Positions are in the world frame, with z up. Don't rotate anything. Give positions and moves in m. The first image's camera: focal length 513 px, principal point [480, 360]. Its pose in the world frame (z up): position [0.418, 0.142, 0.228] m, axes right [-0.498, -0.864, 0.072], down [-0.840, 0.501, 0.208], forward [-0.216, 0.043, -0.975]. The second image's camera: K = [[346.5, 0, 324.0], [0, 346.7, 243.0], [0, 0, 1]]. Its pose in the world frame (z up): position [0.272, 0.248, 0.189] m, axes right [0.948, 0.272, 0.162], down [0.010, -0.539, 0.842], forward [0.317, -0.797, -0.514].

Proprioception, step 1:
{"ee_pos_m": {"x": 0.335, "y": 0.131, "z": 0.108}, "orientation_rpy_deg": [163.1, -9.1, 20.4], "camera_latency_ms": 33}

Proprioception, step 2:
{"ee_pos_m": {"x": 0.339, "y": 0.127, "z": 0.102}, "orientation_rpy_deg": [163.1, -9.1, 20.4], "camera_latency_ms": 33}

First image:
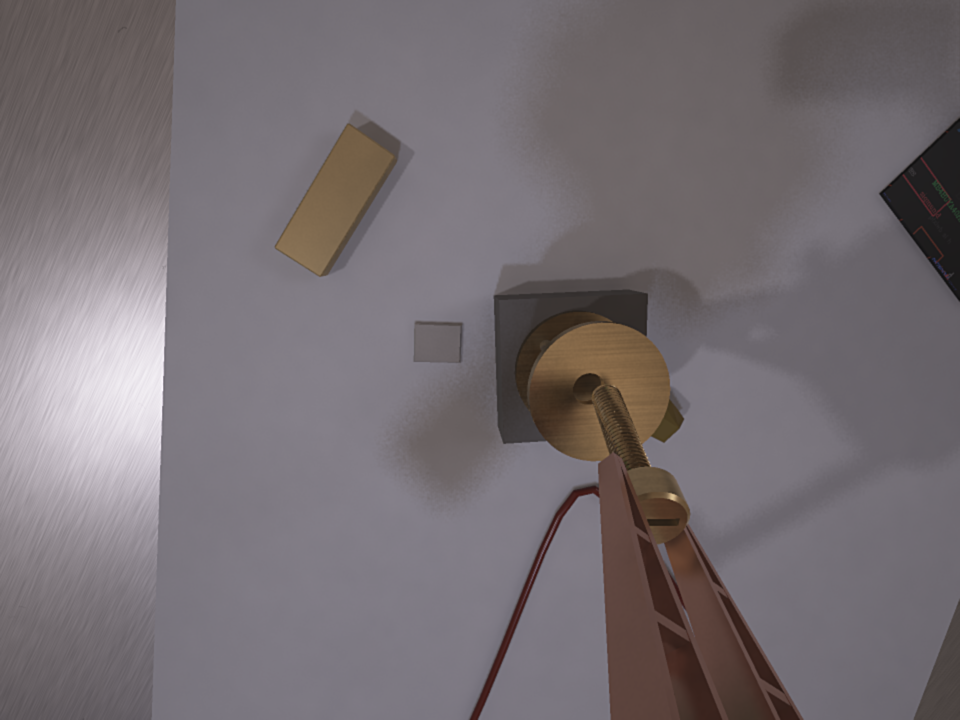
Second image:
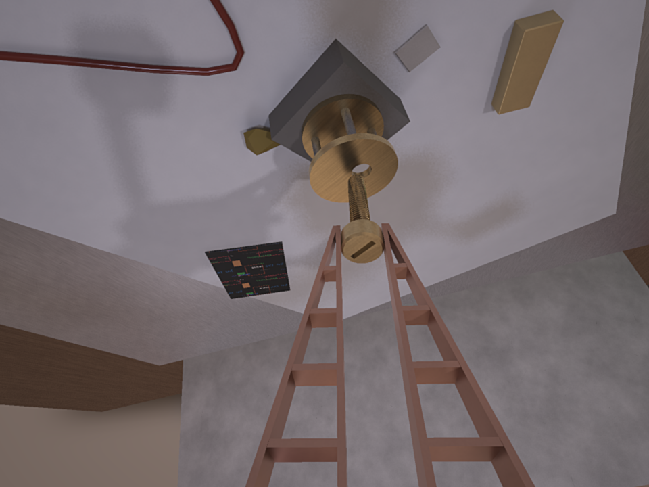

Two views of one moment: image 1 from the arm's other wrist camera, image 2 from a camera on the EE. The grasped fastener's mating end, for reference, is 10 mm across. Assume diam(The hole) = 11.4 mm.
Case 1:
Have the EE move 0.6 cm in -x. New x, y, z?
{"x": 0.333, "y": 0.127, "z": 0.102}

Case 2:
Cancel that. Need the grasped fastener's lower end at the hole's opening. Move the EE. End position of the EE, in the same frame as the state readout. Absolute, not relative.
{"x": 0.342, "y": 0.130, "z": 0.097}

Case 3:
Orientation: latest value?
[163.1, -9.1, 20.4]
